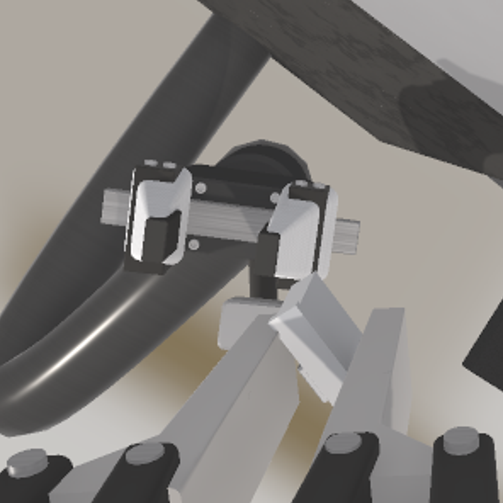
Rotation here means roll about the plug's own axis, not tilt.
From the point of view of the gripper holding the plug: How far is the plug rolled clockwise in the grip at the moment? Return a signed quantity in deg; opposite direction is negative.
-29.3
